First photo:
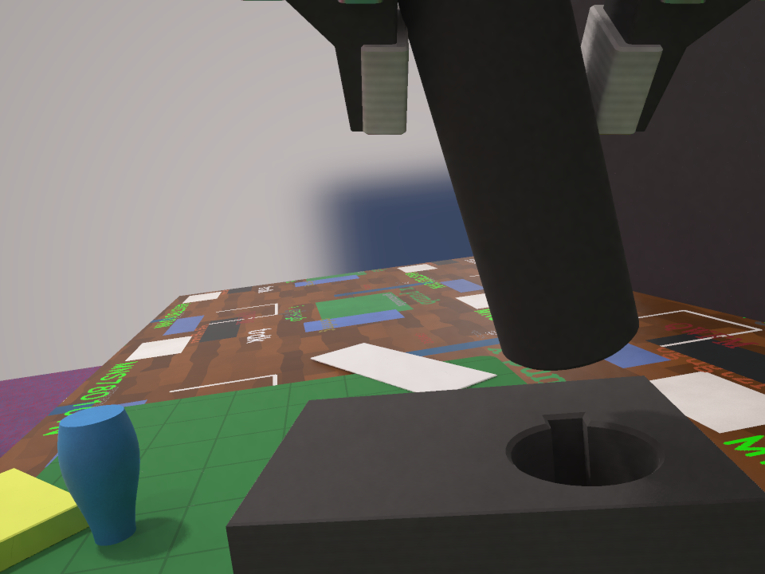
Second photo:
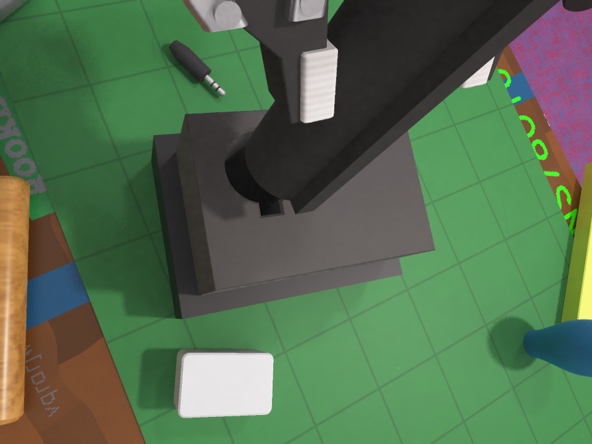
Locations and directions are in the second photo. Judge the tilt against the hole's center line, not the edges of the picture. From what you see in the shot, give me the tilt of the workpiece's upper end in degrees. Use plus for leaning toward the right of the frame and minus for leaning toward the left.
9°
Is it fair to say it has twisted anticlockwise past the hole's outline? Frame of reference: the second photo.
Yes
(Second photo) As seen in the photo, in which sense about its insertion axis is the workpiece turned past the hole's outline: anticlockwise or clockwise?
anticlockwise
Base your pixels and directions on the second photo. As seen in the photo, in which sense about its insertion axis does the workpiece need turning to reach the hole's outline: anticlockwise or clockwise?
clockwise
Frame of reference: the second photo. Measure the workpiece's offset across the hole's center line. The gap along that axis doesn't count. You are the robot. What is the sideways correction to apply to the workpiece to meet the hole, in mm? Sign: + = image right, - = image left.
-1.3 mm
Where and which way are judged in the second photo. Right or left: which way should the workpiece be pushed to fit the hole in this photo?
It should be pushed to the left.
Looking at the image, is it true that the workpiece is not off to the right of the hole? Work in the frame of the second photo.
No
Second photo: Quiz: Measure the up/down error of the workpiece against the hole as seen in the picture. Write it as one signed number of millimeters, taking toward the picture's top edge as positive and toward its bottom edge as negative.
-6.0 mm
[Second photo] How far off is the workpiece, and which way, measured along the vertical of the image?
6.0 mm toward the bottom
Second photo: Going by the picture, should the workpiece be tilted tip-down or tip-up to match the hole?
tip-up
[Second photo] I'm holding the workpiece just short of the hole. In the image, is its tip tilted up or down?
Down
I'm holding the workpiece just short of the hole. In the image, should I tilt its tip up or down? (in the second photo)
Up
